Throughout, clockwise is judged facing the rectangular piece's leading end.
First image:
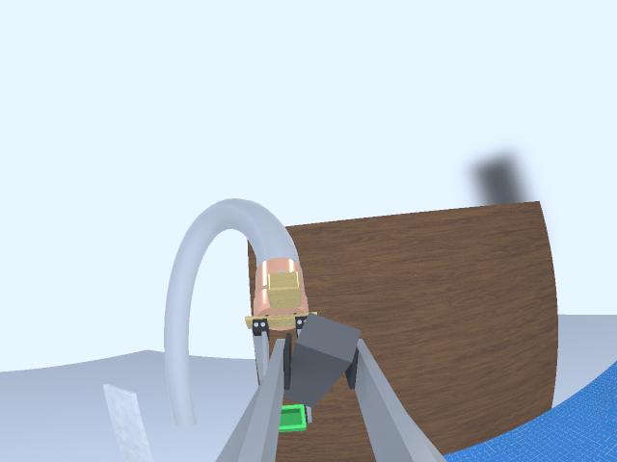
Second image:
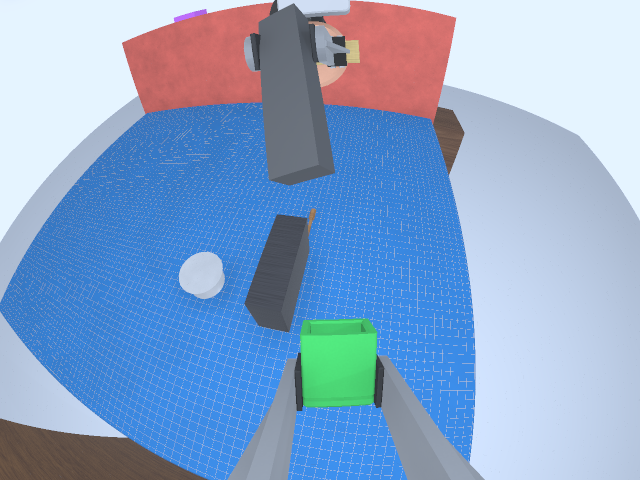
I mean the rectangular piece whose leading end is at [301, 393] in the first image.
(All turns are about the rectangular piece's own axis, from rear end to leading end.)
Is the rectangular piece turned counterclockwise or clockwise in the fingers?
Counterclockwise
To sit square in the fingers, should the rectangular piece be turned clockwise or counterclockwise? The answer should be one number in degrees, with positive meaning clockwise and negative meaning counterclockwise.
19.7
